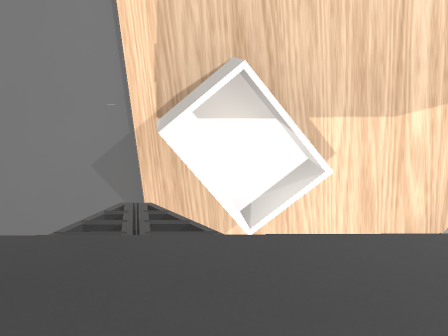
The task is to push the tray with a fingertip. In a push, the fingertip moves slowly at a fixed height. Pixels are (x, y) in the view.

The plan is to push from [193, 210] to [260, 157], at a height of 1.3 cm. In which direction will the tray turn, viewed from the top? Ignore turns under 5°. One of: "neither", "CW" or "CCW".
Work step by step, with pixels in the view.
In the view, it goes mostly right.
The center of mass is at [239, 144].
The push's line passes below the center of mass.
Pushing right, below the center of mass, turns it counterclockwise.
Answer: CCW
